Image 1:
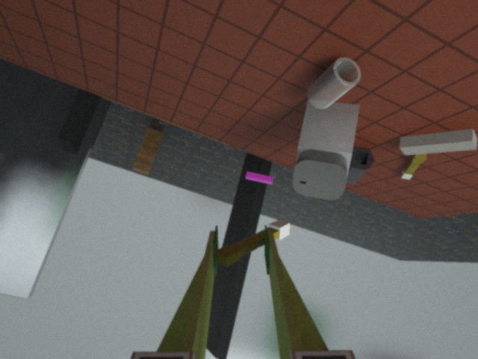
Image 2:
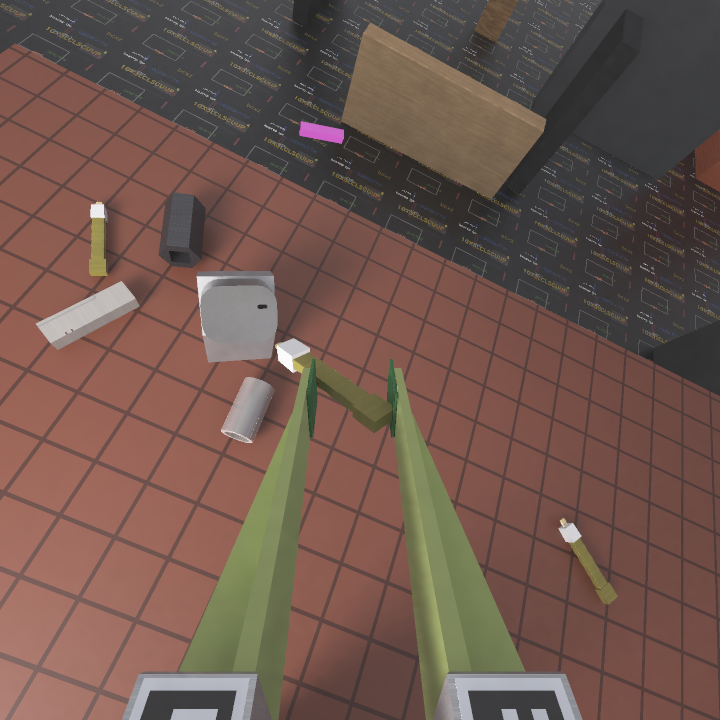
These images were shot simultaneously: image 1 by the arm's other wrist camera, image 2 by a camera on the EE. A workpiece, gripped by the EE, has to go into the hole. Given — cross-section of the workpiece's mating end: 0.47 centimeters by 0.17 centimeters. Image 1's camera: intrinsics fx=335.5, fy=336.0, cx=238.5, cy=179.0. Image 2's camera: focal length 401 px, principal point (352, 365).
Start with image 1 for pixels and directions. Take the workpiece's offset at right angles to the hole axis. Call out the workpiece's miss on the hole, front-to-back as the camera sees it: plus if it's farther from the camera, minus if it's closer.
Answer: -1 mm
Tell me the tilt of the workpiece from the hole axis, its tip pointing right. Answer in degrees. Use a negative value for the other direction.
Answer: 27.2
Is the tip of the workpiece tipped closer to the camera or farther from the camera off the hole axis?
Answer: farther
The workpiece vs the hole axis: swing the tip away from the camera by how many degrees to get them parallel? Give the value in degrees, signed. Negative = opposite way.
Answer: -6.6
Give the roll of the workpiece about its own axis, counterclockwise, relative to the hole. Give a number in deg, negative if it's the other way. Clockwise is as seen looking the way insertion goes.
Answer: 8.5
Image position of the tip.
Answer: (288, 224)
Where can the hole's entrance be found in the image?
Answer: (302, 182)
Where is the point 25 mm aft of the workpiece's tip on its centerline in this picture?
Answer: (264, 237)
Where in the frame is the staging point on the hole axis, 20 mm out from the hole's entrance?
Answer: (298, 195)
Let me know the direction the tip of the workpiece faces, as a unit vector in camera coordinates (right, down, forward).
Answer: [0.68, -0.19, 0.71]
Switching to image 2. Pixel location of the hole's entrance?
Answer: (262, 306)
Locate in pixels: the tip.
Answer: (278, 344)
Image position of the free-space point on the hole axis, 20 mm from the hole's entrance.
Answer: (266, 316)
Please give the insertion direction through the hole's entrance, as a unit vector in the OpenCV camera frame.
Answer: [-0.30, -0.37, 0.88]
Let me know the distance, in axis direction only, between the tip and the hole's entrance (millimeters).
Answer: 60
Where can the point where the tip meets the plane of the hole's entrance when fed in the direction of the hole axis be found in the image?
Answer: (263, 309)
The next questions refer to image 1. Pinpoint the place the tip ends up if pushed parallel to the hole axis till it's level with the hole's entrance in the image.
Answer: (302, 180)
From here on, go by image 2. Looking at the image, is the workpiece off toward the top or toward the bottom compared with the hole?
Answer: It's off toward the bottom of the image.
